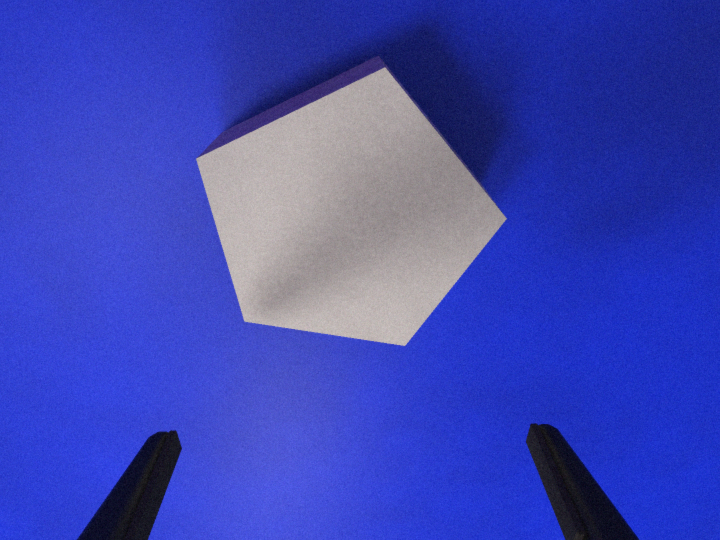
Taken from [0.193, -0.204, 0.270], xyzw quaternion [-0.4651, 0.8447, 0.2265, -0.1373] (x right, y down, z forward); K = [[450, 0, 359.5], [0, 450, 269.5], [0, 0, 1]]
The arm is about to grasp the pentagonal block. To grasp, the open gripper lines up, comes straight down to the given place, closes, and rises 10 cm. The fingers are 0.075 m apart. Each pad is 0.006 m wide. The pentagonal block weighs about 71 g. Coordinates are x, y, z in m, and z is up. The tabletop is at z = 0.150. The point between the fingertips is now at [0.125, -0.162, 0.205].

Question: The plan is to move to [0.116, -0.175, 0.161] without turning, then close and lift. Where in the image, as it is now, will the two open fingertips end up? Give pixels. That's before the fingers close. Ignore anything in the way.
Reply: [282, 317] and [531, 313]

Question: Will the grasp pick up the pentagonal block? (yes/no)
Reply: no

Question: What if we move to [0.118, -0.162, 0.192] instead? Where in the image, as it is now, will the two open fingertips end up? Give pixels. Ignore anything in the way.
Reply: [216, 408] and [518, 402]

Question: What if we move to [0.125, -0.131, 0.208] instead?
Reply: [74, 499] and [405, 492]

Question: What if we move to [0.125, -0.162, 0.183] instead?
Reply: [207, 367] and [498, 362]

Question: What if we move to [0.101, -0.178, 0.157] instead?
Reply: [320, 338] and [552, 334]

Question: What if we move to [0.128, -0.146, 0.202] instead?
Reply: [125, 445] and [454, 438]
